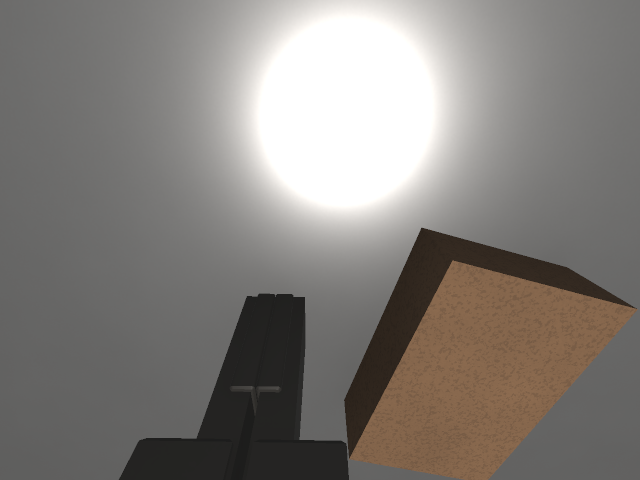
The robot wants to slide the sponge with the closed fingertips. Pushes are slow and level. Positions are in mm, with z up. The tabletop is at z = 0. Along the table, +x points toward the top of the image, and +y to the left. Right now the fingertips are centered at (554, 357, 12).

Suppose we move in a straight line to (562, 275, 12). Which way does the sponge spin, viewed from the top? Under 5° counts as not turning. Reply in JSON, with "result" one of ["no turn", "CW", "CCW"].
{"result": "CW"}

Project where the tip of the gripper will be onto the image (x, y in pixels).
(499, 303)

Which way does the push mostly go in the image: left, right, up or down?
right

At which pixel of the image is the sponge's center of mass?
(455, 365)

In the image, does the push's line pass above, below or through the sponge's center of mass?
Above it
